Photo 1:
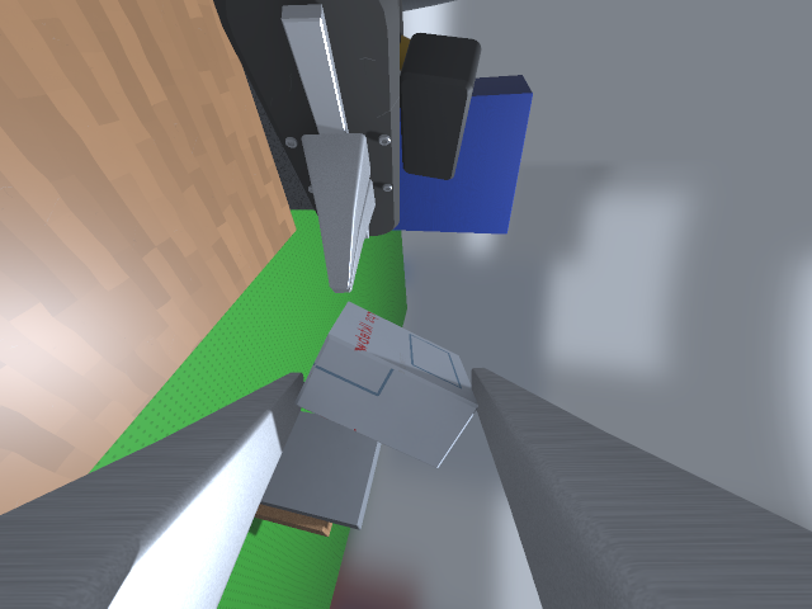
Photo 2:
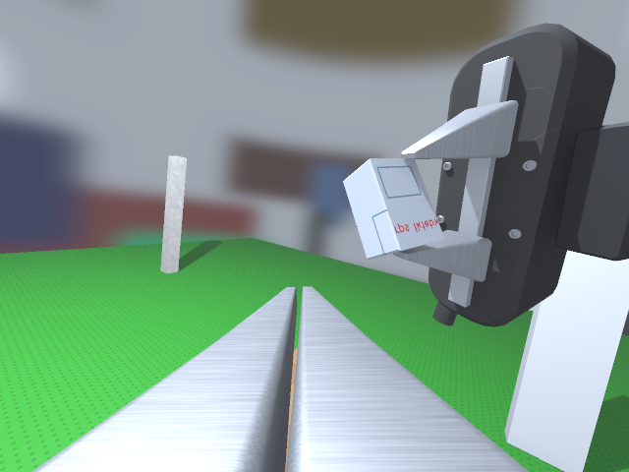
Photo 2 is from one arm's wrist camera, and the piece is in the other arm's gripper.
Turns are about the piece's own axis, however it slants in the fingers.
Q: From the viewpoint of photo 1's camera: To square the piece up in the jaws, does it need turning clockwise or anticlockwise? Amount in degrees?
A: 29 deg anticlockwise
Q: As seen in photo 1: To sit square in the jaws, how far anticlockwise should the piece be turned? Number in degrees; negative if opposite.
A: 29
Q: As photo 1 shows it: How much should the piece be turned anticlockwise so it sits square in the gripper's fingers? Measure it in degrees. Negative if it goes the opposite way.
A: 29
